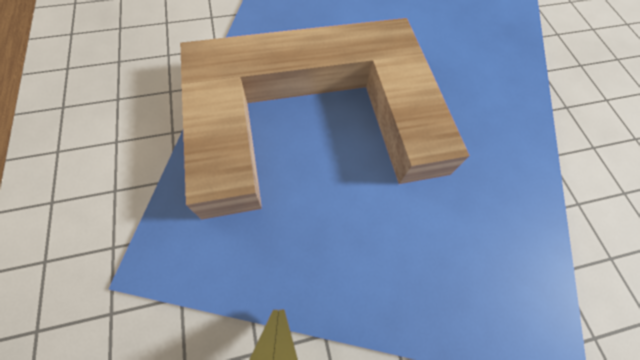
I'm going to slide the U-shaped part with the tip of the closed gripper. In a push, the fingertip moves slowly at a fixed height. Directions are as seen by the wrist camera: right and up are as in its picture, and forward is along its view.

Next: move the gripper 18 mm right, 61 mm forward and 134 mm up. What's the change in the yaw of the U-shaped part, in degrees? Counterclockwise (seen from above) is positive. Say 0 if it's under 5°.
0

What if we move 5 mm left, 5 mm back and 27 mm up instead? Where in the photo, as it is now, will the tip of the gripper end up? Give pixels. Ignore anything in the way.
(264, 249)

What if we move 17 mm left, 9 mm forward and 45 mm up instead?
(241, 199)
